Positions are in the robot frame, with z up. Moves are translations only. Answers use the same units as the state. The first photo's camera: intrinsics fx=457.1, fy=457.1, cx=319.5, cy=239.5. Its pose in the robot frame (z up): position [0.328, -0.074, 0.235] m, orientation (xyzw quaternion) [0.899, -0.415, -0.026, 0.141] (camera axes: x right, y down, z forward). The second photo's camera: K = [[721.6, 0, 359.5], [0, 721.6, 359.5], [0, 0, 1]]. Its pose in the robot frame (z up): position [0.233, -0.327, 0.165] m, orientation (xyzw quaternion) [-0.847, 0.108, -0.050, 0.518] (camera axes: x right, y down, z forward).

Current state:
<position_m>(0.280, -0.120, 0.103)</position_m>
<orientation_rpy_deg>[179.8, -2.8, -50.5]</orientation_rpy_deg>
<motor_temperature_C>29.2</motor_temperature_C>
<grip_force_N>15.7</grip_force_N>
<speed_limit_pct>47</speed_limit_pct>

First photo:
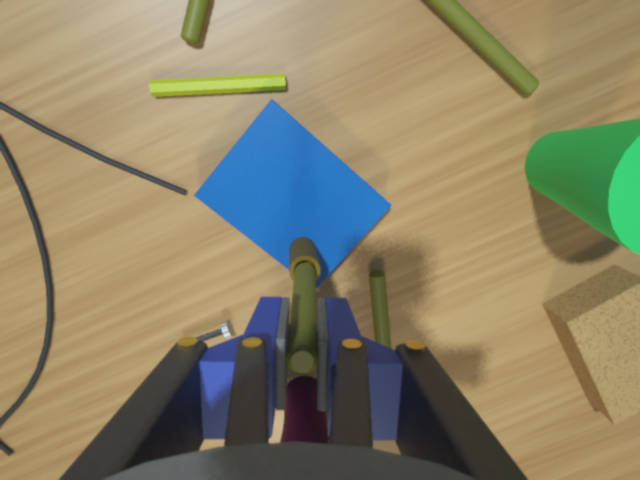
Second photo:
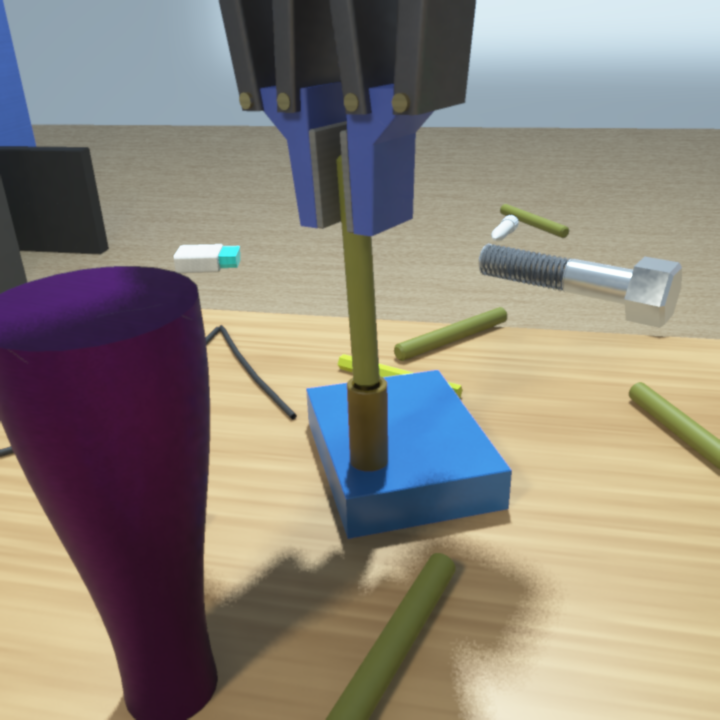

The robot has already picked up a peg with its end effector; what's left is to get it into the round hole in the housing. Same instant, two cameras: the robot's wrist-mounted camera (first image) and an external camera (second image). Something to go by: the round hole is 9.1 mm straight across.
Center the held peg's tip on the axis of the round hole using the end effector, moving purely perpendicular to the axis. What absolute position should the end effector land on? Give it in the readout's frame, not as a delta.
(0.280, -0.120, 0.103)

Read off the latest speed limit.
47%
